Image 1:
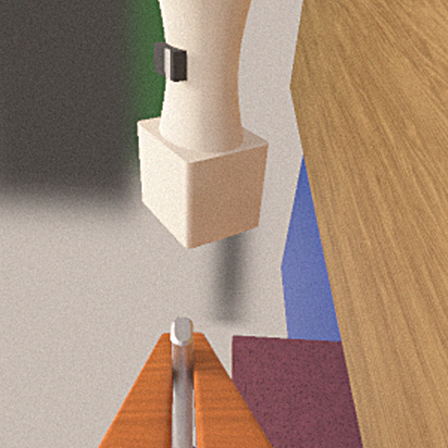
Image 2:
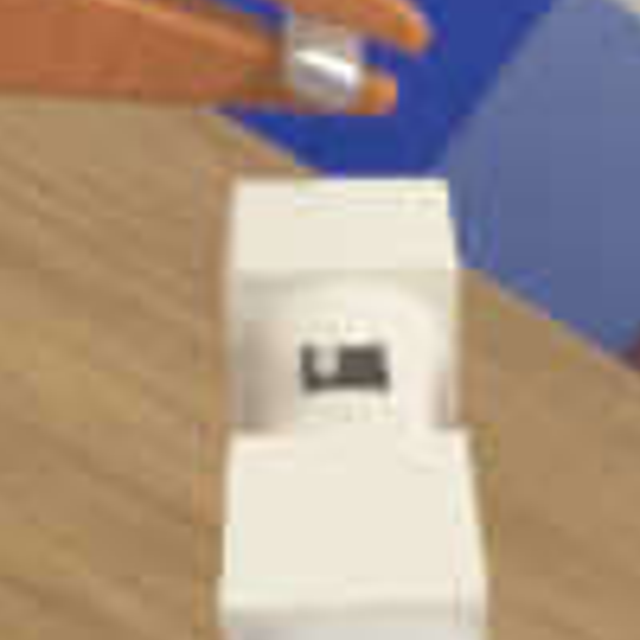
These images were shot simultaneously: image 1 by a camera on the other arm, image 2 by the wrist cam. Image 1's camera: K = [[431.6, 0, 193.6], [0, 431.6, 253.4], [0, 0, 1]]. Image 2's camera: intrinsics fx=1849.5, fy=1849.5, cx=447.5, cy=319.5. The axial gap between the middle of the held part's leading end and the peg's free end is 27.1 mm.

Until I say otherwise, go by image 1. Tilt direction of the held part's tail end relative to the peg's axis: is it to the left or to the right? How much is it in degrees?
right, 1°
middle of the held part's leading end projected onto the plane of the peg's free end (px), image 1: (196, 317)
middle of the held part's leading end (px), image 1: (198, 213)
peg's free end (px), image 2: (322, 83)
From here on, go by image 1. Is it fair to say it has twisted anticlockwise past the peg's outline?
Yes
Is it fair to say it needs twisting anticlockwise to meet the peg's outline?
No
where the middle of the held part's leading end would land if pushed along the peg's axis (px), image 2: (337, 124)
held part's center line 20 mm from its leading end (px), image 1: (201, 102)
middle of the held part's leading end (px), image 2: (340, 255)
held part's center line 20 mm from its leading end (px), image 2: (345, 382)
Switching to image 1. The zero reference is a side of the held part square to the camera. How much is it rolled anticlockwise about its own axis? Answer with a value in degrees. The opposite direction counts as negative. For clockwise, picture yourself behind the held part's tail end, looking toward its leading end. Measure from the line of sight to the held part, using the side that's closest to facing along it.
31
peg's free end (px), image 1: (182, 328)
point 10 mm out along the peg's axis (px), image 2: (322, 125)
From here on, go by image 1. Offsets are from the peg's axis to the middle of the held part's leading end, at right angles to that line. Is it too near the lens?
No
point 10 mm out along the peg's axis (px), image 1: (181, 294)
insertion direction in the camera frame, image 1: [-0.01, 0.79, 0.62]
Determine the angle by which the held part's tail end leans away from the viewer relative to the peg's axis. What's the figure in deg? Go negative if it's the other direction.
1
